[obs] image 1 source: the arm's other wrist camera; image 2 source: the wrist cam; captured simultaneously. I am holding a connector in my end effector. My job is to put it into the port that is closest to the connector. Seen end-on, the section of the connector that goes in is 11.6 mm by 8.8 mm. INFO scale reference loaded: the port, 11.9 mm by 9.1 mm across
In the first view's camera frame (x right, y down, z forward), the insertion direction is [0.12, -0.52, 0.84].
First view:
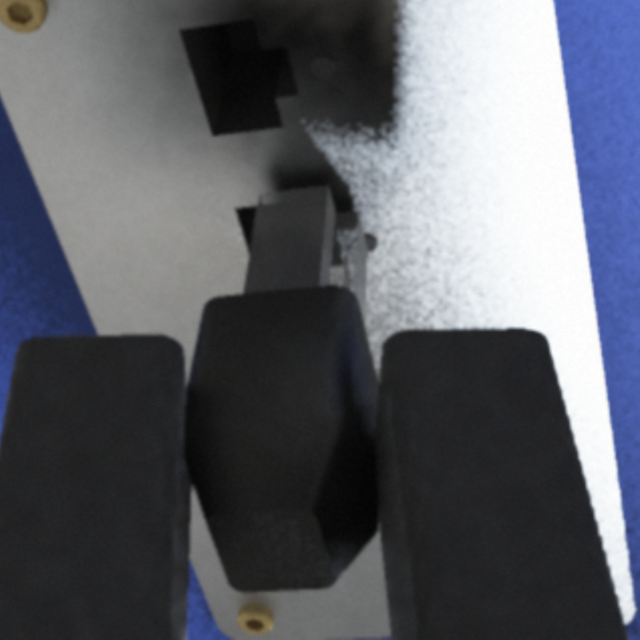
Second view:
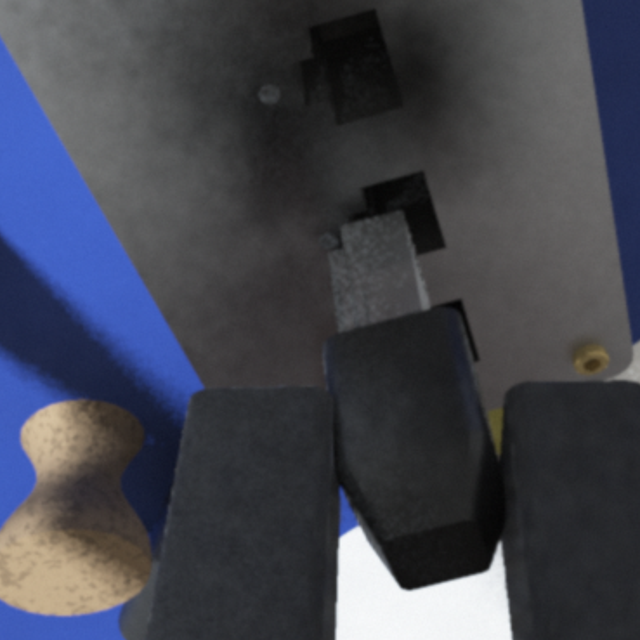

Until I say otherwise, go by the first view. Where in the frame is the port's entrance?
(282,250)

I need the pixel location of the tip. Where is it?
(306,235)

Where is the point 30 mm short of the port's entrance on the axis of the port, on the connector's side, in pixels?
(245,506)

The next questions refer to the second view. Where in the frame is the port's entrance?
(404,218)

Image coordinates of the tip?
(383,253)

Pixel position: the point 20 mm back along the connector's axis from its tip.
(410,406)

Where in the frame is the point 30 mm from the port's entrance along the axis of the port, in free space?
(456,458)

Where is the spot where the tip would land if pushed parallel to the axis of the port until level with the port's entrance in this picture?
(382,244)

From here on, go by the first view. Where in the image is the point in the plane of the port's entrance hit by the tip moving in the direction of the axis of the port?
(307,225)

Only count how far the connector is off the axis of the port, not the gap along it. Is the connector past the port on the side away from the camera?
No

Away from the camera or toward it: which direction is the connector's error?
Toward the camera.

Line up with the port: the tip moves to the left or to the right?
left

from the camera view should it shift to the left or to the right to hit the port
to the left
